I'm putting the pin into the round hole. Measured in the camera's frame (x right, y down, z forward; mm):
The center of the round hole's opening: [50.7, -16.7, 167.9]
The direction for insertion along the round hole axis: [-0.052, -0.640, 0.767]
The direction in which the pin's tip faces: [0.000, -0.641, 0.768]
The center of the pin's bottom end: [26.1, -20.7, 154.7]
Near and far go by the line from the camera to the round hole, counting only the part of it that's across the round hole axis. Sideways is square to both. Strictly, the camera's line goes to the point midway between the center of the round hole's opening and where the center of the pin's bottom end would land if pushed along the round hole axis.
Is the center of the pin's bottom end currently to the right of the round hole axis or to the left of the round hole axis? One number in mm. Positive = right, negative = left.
-17.0
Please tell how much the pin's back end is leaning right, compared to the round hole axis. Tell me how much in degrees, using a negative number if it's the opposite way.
-3
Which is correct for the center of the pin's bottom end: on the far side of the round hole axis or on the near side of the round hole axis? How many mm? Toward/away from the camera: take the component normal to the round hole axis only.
21.6 mm to the near side
